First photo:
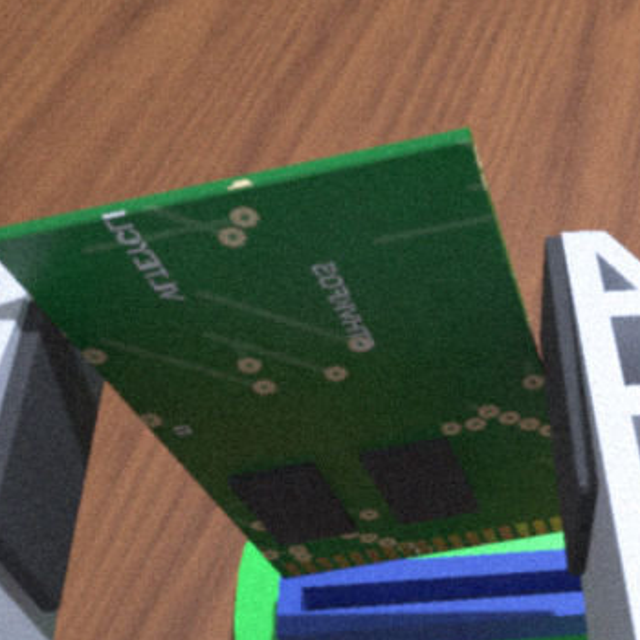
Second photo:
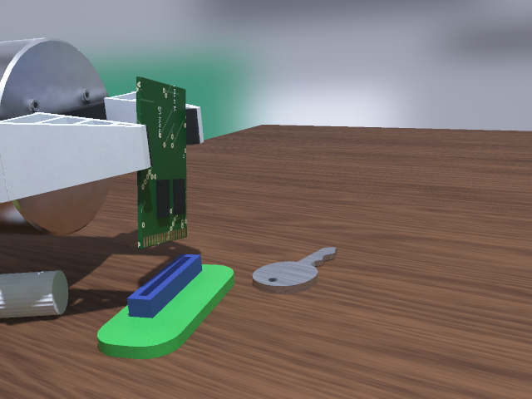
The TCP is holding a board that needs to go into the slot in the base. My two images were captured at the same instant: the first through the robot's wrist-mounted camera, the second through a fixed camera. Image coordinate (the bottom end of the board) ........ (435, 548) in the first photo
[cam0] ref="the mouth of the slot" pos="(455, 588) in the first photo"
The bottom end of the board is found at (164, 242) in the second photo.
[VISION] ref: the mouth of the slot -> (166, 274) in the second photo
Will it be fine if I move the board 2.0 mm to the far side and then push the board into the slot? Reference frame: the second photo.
No. That move goes the wrong way. Swing the board's back end 6 degrees left and 11 degrees to the near side, pivoting on its lower end. Move the board 2.0 mm to the near side. Then push it straight in.
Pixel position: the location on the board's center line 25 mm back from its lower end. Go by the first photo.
(370, 438)
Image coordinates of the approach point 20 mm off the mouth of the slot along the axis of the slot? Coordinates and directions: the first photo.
(449, 513)
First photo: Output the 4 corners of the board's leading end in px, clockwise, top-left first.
(285, 568), (589, 516), (591, 528), (284, 580)
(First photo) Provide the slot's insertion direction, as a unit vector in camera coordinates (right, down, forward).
[-0.02, 0.61, 0.79]
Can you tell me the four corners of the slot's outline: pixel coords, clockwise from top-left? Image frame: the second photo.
(138, 295), (183, 256), (191, 257), (146, 296)
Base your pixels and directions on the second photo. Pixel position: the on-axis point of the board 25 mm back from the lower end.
(163, 177)
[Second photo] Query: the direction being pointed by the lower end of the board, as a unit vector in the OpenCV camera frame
[0.00, 1.00, 0.05]
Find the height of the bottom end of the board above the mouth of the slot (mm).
12.5
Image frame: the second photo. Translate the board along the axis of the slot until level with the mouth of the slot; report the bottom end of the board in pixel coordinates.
(168, 272)
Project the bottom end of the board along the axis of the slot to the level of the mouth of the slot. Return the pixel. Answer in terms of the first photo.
(439, 592)
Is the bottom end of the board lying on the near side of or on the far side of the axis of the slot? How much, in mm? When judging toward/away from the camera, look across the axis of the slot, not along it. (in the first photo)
0.4 mm to the near side
